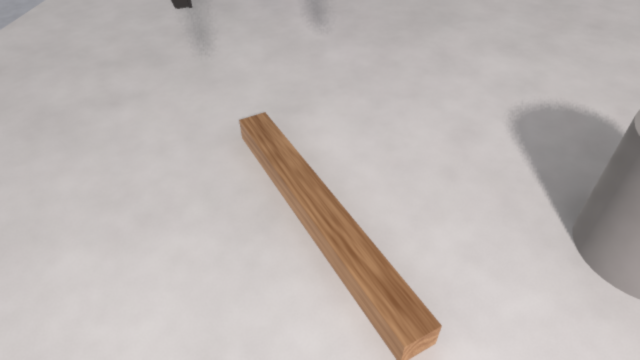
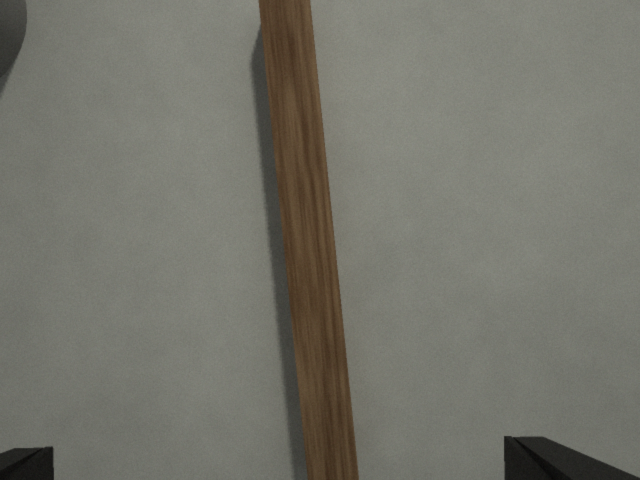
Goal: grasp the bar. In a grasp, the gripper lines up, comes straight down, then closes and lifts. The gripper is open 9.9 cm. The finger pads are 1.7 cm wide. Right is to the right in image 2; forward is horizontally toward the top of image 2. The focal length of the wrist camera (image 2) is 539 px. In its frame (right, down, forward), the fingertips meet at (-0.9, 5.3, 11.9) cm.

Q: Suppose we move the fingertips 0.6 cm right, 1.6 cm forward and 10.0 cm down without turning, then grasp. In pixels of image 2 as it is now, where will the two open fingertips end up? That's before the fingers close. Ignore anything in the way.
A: (189, 330) and (433, 325)

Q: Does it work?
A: No.
